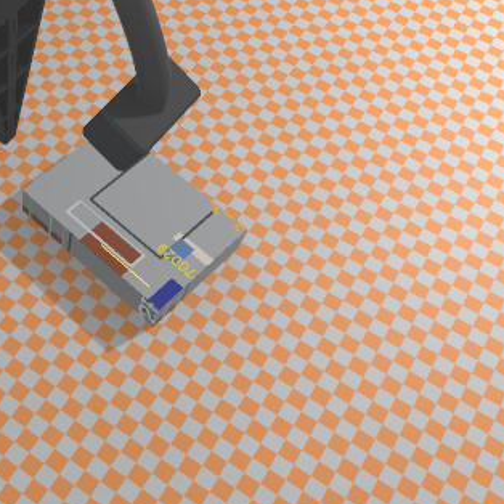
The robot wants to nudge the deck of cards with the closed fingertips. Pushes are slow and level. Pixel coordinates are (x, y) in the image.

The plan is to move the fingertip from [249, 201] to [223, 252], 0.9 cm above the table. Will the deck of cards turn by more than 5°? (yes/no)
yes
